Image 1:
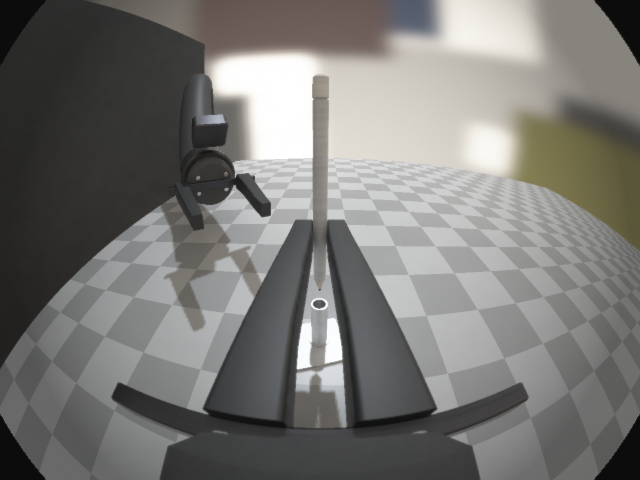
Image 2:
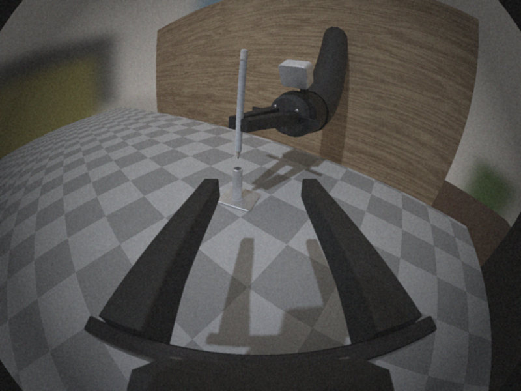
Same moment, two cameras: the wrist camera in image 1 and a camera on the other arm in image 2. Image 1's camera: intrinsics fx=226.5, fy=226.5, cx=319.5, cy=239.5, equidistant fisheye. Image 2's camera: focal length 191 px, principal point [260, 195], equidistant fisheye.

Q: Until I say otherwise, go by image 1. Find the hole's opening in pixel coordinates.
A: [319, 303]
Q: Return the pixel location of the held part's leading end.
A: [319, 290]
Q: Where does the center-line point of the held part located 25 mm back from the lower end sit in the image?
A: [319, 255]
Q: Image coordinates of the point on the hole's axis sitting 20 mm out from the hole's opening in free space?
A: [319, 279]
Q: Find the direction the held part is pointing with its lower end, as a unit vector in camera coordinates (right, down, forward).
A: [0.00, 0.87, 0.49]
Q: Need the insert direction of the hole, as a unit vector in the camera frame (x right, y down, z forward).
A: [0.00, 0.87, 0.50]
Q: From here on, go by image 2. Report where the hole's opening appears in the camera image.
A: [237, 168]
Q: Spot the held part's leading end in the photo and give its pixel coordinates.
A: [238, 158]
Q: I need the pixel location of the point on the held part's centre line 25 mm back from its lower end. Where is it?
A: [239, 136]
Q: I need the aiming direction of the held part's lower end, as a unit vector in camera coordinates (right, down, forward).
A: [-0.08, 0.82, 0.56]
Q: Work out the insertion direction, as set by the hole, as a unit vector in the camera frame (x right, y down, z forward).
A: [-0.09, 0.82, 0.56]
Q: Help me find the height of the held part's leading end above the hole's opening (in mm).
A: 11.6
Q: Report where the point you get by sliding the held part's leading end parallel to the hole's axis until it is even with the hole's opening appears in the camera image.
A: [237, 168]
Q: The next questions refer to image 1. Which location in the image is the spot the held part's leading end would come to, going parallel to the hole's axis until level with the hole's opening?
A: [319, 304]
